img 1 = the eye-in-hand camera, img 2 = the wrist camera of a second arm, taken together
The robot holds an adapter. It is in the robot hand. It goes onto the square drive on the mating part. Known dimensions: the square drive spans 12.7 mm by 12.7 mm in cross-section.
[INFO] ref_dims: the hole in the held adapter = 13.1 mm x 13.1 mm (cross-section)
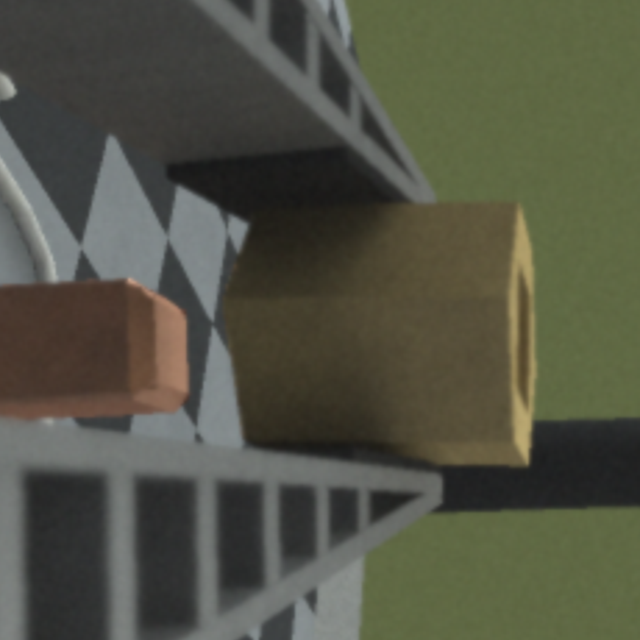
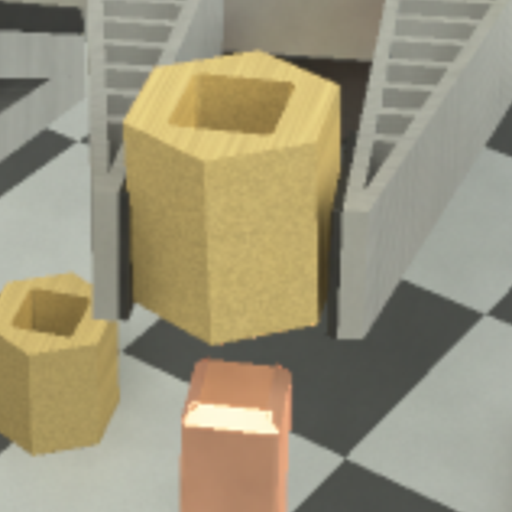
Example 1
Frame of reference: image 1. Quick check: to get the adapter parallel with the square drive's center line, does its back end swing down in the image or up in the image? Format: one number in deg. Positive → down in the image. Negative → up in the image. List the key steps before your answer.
Leading end at [271, 341]
20 mm back along its center line: [462, 340]
If it were straight, that would be at [463, 331]
The difference has a component of 8.4 px down in the image
At about 9.85 px/mm, that's 8.4 / 9.85 = 0.9 mm
Its back end leans asin(0.9 / 20) = 3° that way, so its leading end points up in the image
=> -3
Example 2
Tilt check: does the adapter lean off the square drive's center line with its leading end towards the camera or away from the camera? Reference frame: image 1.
away
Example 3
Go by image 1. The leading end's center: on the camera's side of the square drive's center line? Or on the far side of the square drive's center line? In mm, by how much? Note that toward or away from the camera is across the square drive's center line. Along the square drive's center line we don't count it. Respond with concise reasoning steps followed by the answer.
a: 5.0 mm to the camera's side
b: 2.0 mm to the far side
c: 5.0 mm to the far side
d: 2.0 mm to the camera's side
Image 1: leading end at [271, 341], square drive at [171, 347]
Image 2: leading end at [238, 284], square drive at [237, 384]
Let g be the gap along the axis, d the offset away from image 1's camera, and s the offset downward in image 1
s ≈ -0.2 mm
In image 1 it looks 9.7 mm out along the axis: 0.94 g + 0.35 d = 9.7
In image 2 it looks 12.6 mm out along the axis: 0.77 g - 0.64 d - 0.04 s = 12.6
Solving: g = 12.2 mm, d = -5.0 mm
=> a
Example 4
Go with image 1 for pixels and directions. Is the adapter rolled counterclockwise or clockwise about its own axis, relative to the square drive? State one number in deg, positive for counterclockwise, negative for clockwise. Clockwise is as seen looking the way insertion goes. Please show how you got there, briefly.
Across its leading end, its midline runs from [265, 453] to [276, 231]
Matched to the square drive, that would run from [269, 455] to [273, 227]
So it's rolled about 5° clockwise
=> -5
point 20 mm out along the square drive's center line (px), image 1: [355, 338]
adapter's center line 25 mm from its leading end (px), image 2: [232, 112]
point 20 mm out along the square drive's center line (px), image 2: [240, 258]
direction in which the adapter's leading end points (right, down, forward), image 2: [0.01, 0.88, 0.47]
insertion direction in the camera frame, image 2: [-0.04, 0.85, 0.52]
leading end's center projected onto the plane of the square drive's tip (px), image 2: [236, 359]
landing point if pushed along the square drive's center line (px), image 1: [153, 346]
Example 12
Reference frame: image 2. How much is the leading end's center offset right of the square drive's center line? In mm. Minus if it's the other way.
-0.1
